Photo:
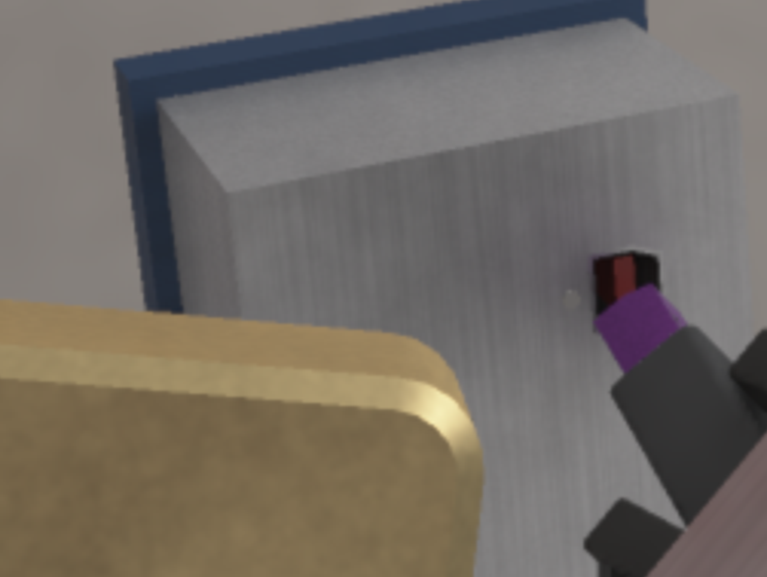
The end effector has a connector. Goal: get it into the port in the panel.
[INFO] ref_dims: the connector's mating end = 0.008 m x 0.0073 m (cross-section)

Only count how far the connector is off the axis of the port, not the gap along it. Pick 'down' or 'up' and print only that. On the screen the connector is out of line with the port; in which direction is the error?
down
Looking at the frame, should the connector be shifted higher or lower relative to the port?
Higher
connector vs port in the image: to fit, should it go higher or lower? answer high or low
high
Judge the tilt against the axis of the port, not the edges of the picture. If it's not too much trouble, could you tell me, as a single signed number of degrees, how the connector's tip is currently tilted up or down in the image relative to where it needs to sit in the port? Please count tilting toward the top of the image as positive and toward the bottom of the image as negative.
+15°
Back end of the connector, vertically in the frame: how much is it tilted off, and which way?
15°, down
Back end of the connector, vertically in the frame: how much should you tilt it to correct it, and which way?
15°, up
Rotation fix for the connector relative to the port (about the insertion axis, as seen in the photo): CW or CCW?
CW
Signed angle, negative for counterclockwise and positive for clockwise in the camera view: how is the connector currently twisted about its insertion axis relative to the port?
-37°
